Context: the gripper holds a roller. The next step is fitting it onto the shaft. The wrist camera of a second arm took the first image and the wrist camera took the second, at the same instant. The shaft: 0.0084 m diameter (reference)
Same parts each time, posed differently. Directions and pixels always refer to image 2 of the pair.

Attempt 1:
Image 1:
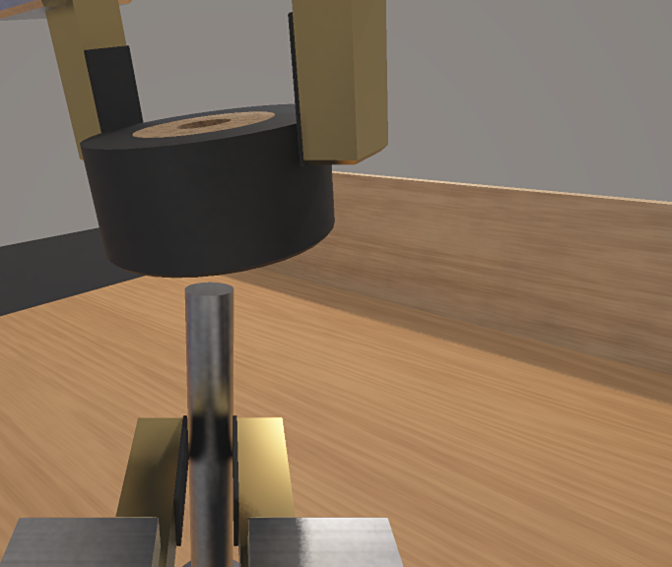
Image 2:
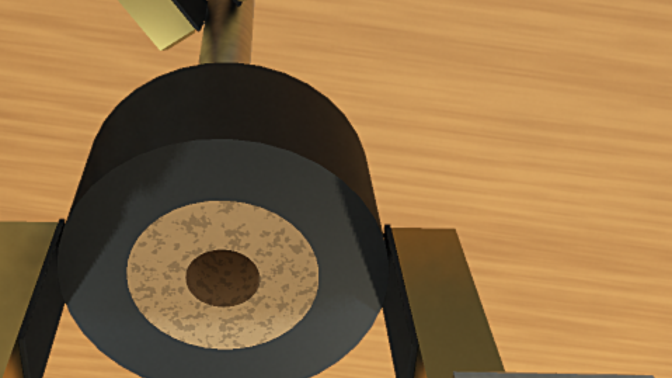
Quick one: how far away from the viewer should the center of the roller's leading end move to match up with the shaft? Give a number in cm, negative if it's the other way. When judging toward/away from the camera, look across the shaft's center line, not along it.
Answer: -0.50

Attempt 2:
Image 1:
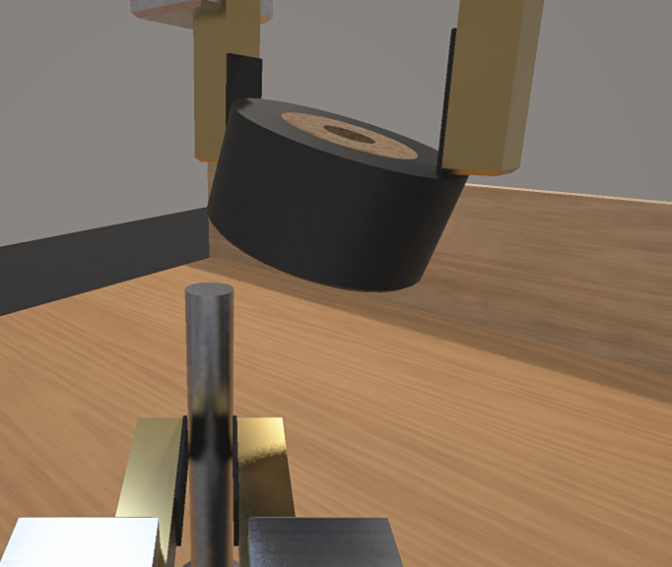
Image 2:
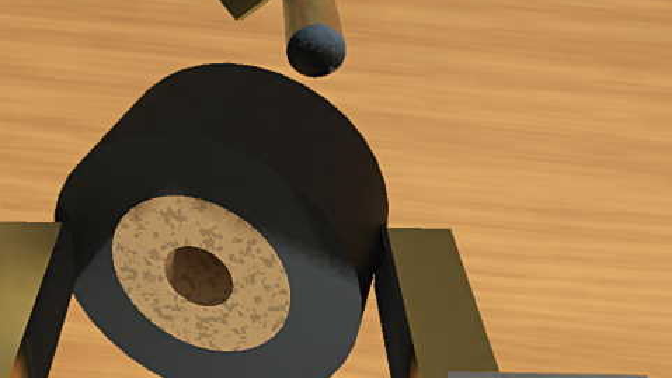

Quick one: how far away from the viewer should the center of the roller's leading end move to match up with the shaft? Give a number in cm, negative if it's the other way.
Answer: -1.72

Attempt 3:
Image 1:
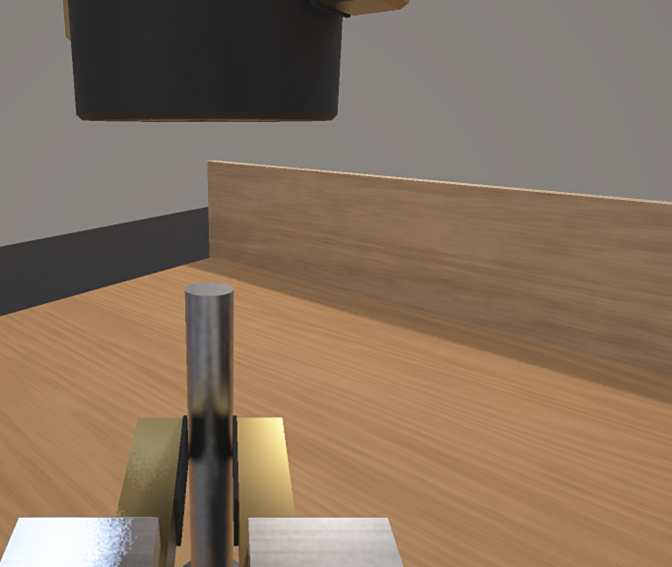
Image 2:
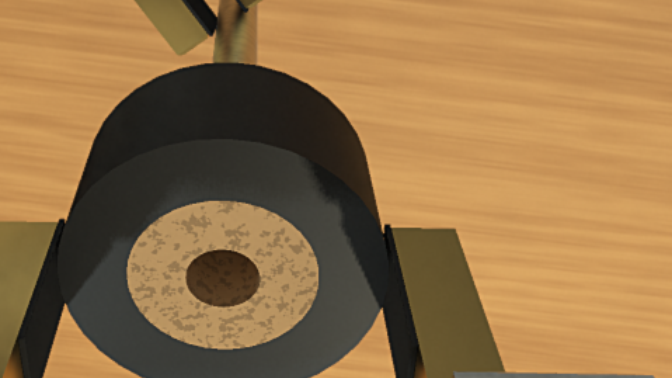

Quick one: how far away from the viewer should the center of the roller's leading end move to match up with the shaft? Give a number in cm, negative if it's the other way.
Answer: 0.00

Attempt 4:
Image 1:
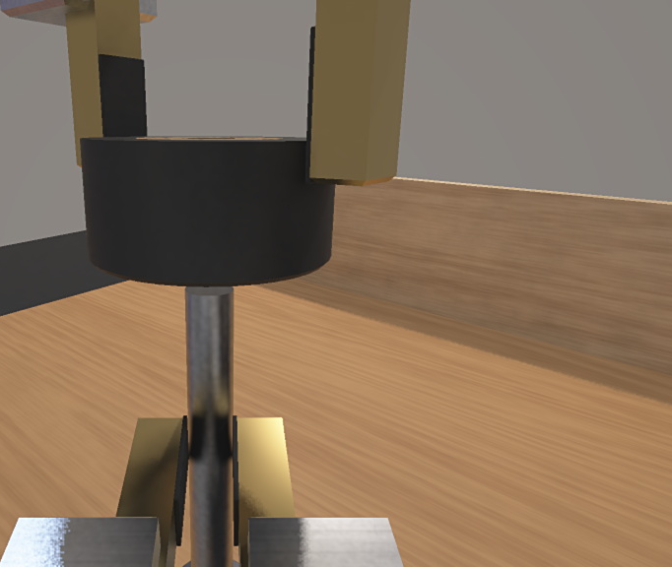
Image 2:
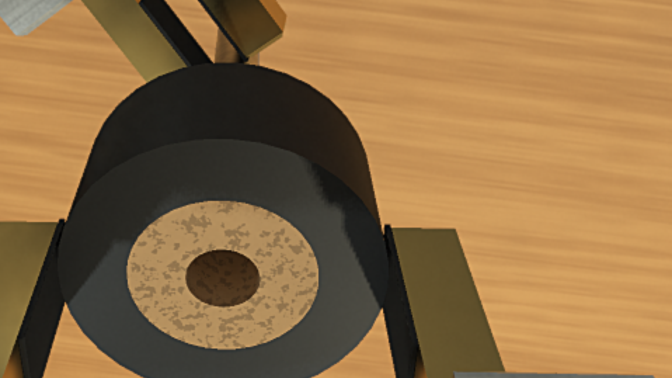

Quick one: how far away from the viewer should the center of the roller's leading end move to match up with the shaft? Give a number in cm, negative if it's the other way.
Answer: -0.02
